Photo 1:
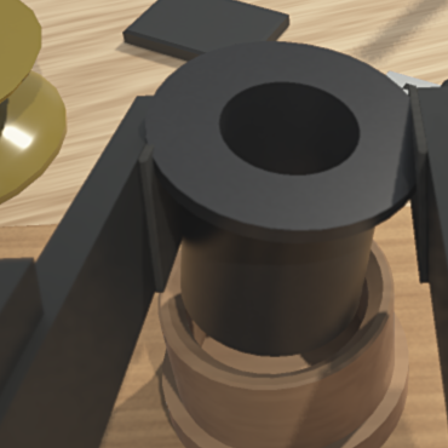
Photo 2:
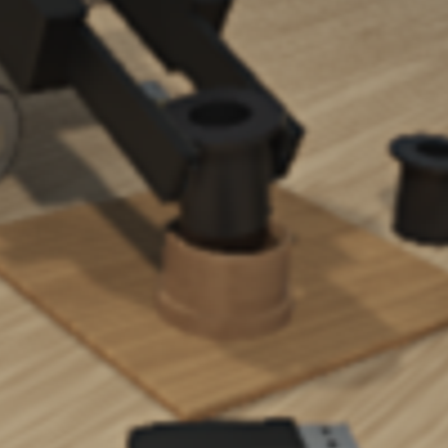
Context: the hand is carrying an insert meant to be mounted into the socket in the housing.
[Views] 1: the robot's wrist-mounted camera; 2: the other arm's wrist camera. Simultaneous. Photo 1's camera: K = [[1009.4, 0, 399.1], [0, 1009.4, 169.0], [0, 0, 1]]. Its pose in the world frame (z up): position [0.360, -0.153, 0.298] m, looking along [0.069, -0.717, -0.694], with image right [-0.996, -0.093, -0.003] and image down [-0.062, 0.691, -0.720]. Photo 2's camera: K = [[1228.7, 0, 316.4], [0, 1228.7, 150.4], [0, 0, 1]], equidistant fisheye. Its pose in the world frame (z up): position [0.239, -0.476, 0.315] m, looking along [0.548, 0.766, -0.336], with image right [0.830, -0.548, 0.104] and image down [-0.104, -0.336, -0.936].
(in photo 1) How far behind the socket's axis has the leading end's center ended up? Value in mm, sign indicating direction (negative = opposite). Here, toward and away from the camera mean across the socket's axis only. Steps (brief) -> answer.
Photo 1: leading end at [272, 283], socket at [276, 288]
Photo 2: leading end at [225, 213], socket at [229, 230]
Let g be the gap along the axis, d the offset away from photo 1's camera, and s the offset to the right in photo 1
s ≈ -0.5 mm
In photo 1 it looks 0.7 mm out along the axis: 0.64 g + 0.77 d = 0.7
In photo 2 it looks 4.2 mm out along the axis: 0.92 g - 0.27 d - 0.3 s = 4.2
Solving: g = 3.8 mm, d = -2.2 mm
Answer: -2.2

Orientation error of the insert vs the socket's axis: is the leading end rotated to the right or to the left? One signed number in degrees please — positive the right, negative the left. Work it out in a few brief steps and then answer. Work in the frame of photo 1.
Leading end at [272, 283]
20 mm back along its center line: [284, 172]
If it were straight, that would be at [256, 172]
The difference has a component of 28.2 px to the right
At about 8.67 px/mm, that's 28.2 / 8.67 = 3.3 mm
Its upper end leans asin(3.3 / 20) = 9° that way, so its leading end points to the left
Answer: -9

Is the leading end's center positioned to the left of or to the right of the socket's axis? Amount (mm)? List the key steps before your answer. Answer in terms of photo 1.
Leading end at [272, 283], socket at [276, 288]
Gap along the axis ≈ 3.8 mm
Pushed straight in, it lands at [274, 301]
Its miss has a component of 3.7 px to the left
Scale that way ≈ 7.58 px/mm
Offset = 3.7 / 7.58 = 0.5 mm
Answer: 0.5 mm left
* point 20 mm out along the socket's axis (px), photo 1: [261, 182]
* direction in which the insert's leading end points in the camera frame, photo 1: [-0.16, 0.72, 0.68]
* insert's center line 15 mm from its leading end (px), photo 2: [222, 159]
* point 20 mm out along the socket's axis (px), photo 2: [235, 155]
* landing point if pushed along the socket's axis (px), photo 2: [224, 227]
